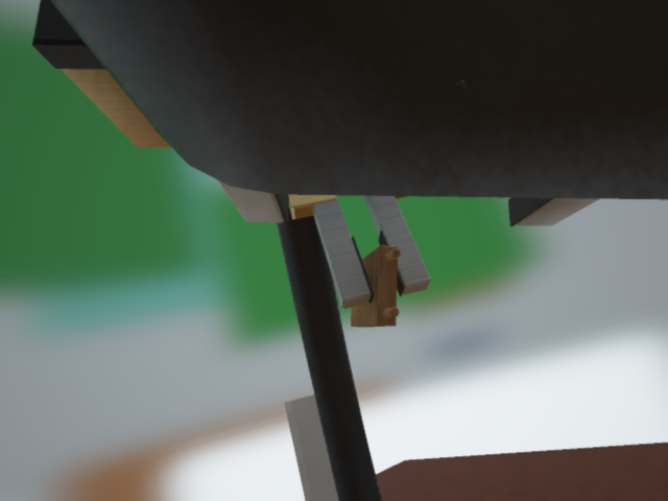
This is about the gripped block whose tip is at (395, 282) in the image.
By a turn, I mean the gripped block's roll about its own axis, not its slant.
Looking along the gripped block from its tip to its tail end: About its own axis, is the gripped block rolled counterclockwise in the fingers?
No
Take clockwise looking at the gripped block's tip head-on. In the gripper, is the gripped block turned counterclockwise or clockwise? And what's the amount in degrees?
Clockwise, 17°
